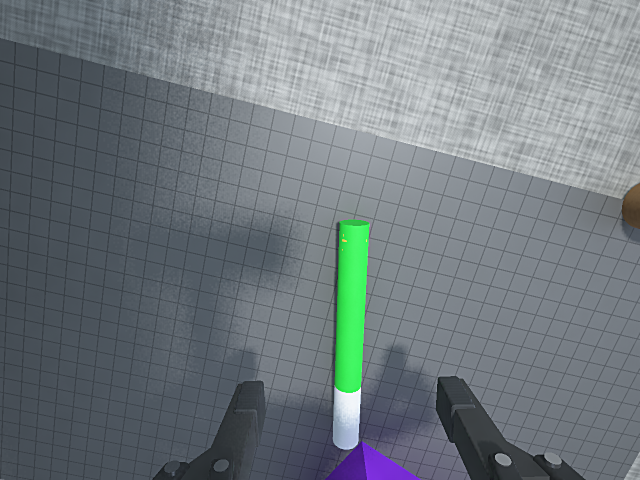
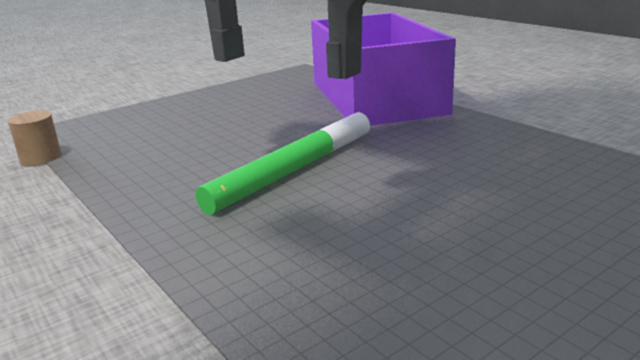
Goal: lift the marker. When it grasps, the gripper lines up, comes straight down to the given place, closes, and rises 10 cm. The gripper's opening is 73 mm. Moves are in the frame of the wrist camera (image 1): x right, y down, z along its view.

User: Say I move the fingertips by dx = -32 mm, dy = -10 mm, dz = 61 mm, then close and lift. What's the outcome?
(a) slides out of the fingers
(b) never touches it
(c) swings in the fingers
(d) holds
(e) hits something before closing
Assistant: e

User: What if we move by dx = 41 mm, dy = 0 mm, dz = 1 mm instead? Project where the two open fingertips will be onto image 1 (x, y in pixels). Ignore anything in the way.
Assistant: [361, 396] and [532, 392]

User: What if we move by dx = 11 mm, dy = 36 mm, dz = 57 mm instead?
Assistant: [298, 418] and [424, 415]

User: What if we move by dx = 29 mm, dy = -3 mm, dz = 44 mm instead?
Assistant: [329, 356] and [463, 353]
